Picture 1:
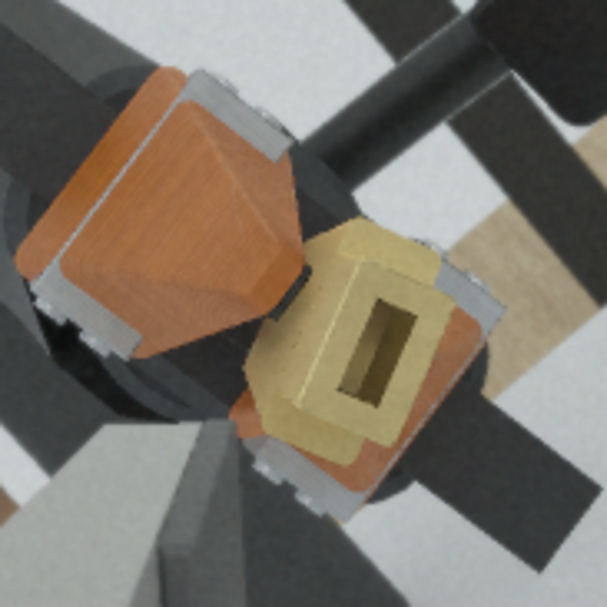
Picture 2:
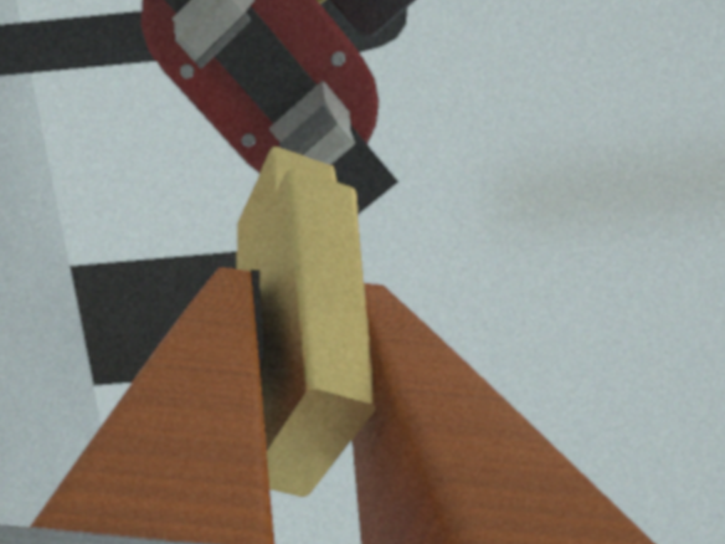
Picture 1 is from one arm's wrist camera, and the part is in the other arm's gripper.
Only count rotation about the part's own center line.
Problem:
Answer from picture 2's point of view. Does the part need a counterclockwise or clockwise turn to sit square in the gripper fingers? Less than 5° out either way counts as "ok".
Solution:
Counterclockwise
